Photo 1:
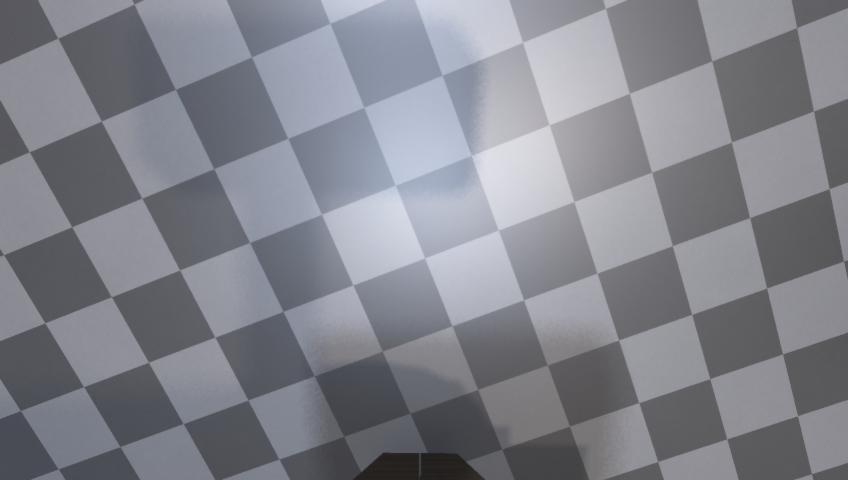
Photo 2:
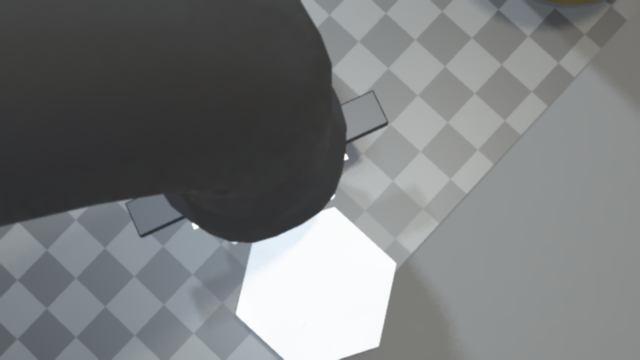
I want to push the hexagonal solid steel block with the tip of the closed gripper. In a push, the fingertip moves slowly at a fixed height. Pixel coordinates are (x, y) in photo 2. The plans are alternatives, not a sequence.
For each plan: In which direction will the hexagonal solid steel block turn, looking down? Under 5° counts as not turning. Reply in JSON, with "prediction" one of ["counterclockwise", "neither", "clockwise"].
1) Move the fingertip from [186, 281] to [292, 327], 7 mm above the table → {"prediction": "counterclockwise"}
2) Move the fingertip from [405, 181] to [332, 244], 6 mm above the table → {"prediction": "counterclockwise"}
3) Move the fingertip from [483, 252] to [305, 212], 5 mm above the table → {"prediction": "counterclockwise"}
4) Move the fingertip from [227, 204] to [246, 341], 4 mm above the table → {"prediction": "counterclockwise"}
